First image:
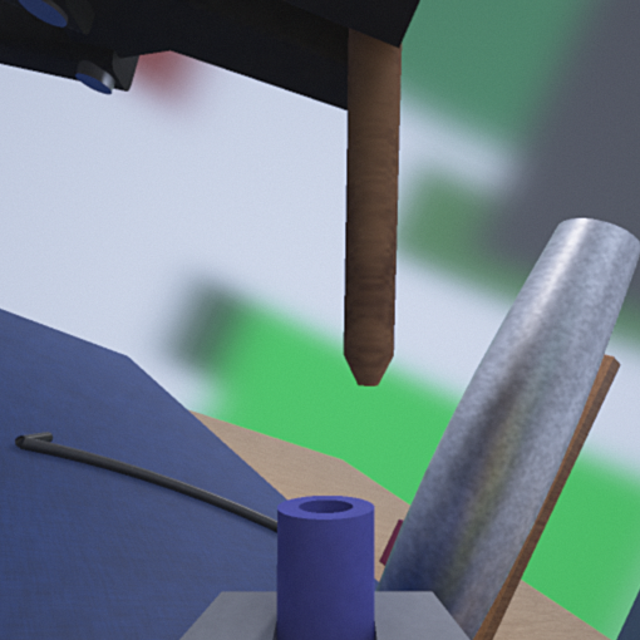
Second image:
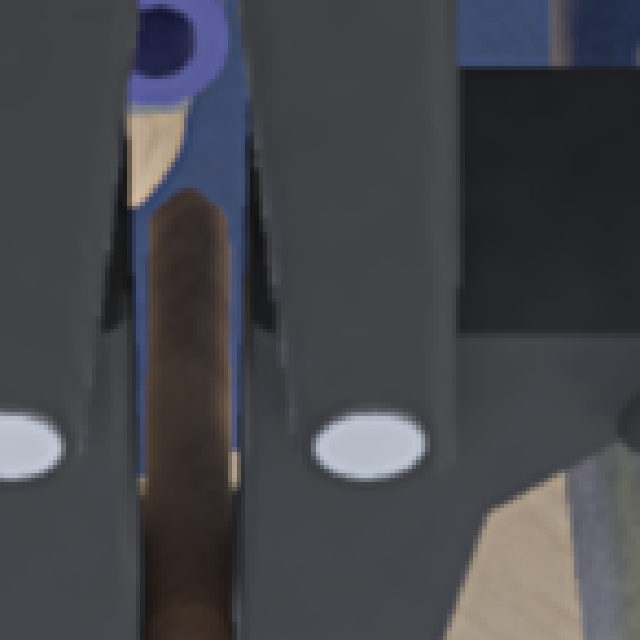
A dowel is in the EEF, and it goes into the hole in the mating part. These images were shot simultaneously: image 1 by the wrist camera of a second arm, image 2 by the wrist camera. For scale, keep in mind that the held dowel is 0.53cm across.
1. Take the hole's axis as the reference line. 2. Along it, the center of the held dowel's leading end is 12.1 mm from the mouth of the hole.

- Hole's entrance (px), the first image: (325, 506)
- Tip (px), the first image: (367, 385)
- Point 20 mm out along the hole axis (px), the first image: (326, 306)
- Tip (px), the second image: (188, 201)
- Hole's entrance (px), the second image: (157, 42)
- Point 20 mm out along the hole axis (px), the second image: (186, 213)
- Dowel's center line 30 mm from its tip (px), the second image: (188, 501)
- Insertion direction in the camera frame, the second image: [-0.10, -0.76, 0.64]
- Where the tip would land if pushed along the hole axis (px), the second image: (171, 100)
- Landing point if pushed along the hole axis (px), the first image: (368, 502)

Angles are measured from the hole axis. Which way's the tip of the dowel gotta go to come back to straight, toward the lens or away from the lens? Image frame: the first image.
Toward

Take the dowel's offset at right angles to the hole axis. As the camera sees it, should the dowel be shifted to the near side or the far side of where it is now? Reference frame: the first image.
the near side

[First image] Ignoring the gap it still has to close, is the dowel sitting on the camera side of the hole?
No

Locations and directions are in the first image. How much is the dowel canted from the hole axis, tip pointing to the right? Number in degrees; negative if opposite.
-1
